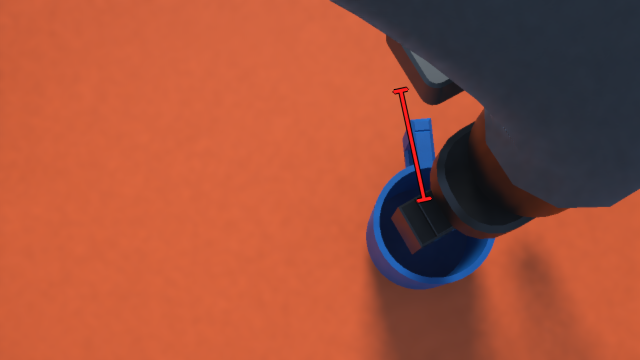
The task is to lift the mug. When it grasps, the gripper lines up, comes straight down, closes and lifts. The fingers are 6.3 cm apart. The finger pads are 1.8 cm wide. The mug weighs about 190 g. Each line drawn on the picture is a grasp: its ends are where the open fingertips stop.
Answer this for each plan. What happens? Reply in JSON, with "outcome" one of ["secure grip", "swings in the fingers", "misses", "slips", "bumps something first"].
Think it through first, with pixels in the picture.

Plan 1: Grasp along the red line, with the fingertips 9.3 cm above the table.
Open fingertips: (400, 90) and (424, 199)
Way in: clear.
Between the pads: nothing. They close 0.3 cm short of it.
Answer: {"outcome": "misses"}
